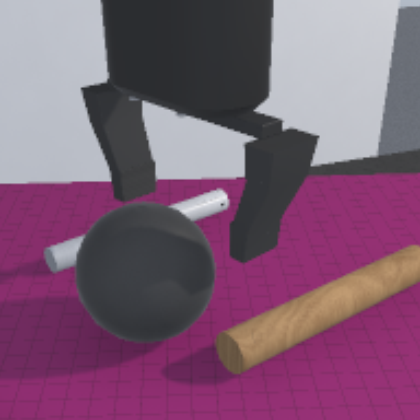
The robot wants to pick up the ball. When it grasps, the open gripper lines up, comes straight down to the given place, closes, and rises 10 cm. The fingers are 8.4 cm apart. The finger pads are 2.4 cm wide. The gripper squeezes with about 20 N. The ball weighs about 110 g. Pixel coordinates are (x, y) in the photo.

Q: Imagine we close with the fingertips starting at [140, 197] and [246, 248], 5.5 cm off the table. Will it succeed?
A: No.
